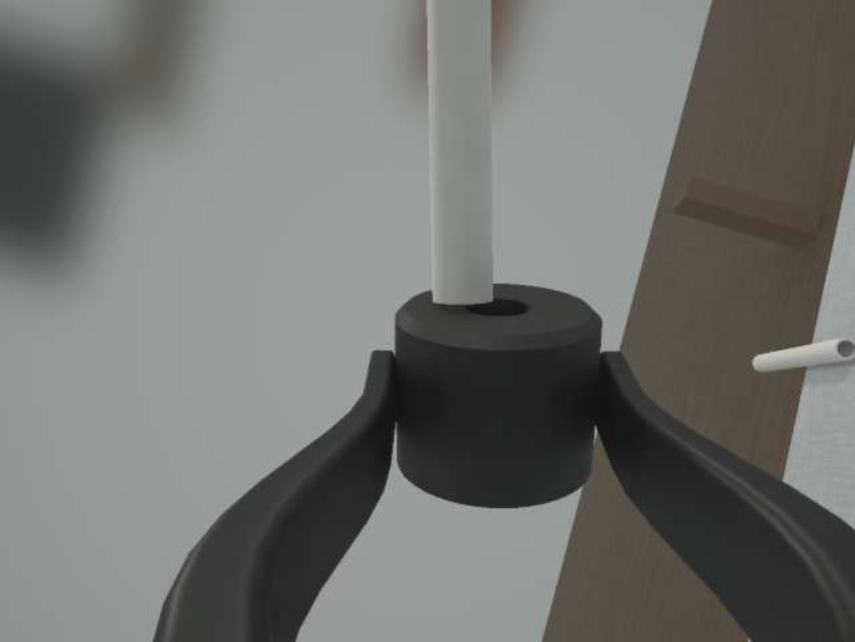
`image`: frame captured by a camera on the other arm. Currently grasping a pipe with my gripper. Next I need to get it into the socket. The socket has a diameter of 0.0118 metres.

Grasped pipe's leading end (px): x=462, y=300
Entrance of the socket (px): x=497, y=307
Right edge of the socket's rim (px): x=530, y=307
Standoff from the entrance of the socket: 1 mm
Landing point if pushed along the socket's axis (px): x=462, y=305

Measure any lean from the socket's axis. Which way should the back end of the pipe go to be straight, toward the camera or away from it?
Toward the camera, by 9°.

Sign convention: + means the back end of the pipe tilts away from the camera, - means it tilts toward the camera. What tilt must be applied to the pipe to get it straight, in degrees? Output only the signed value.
-9

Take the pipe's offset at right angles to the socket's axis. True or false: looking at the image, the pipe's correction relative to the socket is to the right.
True
